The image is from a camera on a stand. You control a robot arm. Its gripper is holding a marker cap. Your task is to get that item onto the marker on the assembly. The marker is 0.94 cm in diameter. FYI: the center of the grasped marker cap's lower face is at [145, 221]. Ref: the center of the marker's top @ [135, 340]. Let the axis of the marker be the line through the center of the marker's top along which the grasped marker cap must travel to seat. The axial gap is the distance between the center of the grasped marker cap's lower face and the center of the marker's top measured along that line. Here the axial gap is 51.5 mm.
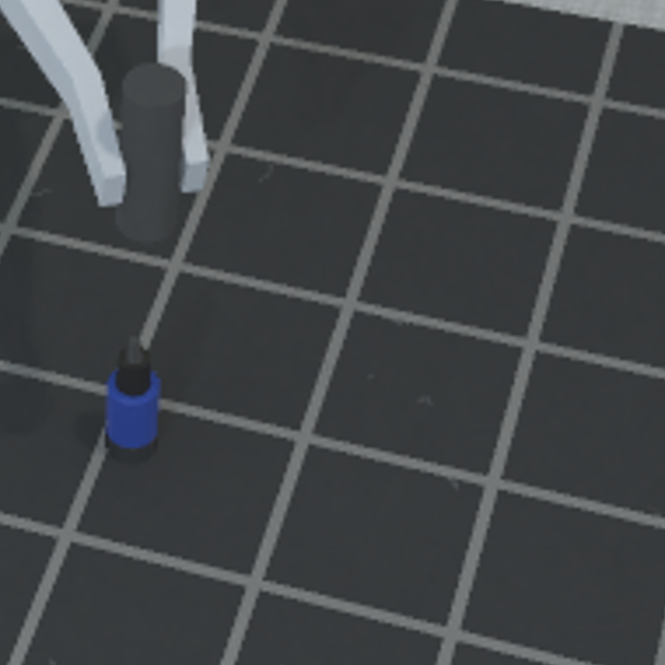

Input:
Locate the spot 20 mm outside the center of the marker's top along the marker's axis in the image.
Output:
[136, 287]
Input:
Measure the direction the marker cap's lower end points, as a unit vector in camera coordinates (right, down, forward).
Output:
[0.05, 0.59, 0.81]
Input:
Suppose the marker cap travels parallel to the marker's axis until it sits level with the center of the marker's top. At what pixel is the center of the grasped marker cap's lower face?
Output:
[140, 363]
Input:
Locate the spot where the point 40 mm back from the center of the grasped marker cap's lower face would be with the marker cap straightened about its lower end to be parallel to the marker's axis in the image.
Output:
[150, 95]
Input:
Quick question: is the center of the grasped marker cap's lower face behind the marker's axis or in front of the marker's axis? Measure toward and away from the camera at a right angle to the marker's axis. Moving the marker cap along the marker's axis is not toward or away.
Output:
In front
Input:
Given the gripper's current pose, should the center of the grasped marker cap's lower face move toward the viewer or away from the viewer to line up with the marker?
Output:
Away
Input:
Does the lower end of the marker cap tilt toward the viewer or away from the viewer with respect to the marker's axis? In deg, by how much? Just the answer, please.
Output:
Away, 1°
